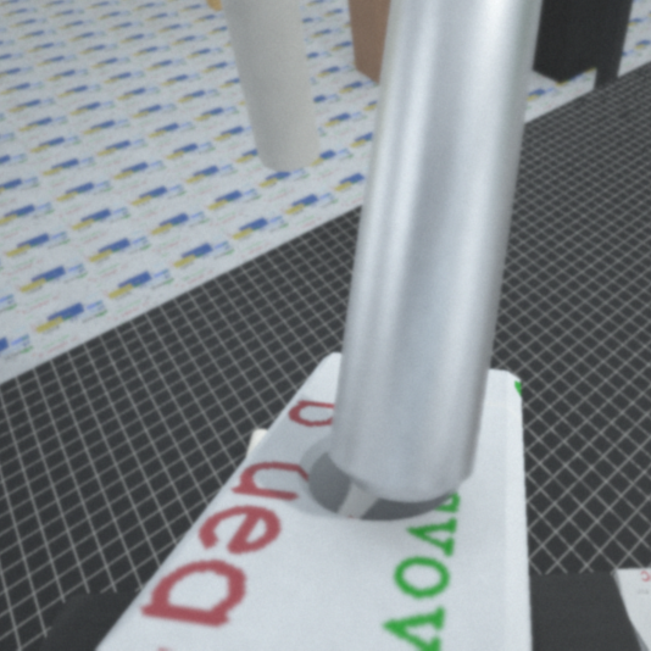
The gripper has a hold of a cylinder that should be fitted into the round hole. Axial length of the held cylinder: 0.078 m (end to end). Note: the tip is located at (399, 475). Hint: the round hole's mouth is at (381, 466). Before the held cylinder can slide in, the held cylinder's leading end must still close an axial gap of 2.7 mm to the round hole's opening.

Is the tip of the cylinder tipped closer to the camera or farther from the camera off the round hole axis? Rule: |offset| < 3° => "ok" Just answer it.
Closer

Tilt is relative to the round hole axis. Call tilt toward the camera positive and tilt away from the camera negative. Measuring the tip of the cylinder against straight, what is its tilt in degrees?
+8.3°

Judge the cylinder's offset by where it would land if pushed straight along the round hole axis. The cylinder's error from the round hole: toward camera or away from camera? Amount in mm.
Toward camera, 5 mm.

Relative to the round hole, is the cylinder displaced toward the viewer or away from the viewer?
Toward the viewer

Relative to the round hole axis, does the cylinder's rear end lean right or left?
Right

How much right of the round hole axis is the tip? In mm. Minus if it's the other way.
2

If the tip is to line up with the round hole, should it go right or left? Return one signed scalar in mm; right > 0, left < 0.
-2
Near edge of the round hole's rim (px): (378, 513)
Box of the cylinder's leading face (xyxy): [347, 452, 450, 501]
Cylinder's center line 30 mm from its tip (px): (451, 110)
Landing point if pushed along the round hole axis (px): (397, 505)
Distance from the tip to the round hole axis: 6 mm
